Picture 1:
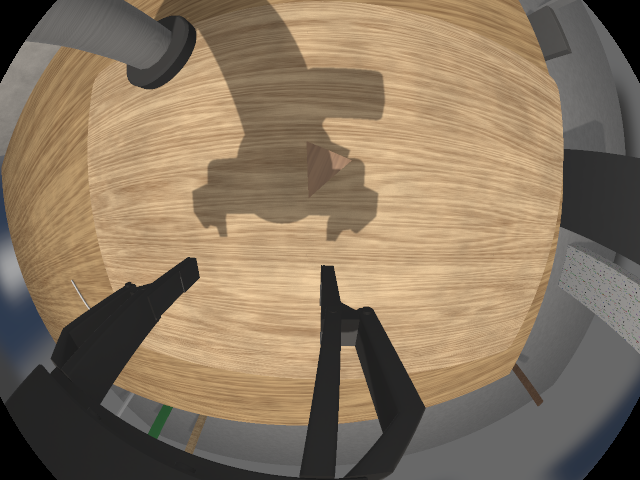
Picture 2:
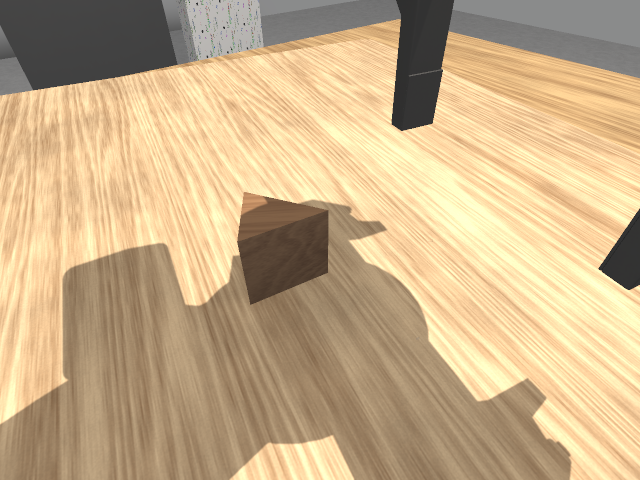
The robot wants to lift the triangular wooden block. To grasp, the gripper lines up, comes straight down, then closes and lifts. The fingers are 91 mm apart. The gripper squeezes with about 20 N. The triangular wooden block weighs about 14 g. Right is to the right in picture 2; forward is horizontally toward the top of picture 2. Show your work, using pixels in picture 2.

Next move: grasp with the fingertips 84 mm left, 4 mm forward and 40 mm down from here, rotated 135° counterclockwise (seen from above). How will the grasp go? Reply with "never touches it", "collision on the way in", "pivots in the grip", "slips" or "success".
Open fingertips: (212, 338) and (307, 196)
Their height above the table: 20 mm
Way in: clear.
The fingers overlap it by 18 mm from their tips.
Width at the pads: 29 mm
Once gripped, the pads press on it head-on.
Weight: about 14 g
Center of mass: (274, 246), 4 mm horizontally from the middle of where it's gripped
The pads can hold that.
Answer: success
